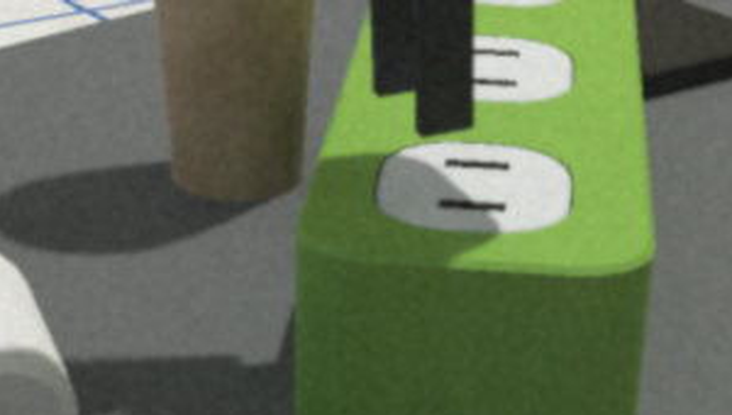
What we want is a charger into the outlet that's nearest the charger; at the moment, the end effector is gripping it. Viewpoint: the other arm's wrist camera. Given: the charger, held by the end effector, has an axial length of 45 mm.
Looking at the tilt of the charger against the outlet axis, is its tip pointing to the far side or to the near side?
far side

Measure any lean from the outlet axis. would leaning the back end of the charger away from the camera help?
yes

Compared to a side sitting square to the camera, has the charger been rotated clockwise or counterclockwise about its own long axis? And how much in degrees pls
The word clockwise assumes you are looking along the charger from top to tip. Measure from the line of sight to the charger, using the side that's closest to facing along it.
counterclockwise, 22.0°

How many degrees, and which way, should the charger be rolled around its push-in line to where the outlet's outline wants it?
26.5° clockwise.

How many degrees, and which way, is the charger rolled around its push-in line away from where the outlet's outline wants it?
26.5° counterclockwise.

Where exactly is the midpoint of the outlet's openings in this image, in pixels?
(474, 184)

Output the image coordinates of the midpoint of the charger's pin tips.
(422, 112)

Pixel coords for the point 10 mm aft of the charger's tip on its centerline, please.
(420, 22)

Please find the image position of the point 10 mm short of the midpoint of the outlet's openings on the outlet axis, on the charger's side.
(479, 97)

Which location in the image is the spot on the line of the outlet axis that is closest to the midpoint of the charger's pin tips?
(478, 114)

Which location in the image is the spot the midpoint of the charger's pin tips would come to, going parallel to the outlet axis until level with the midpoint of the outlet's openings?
(420, 182)
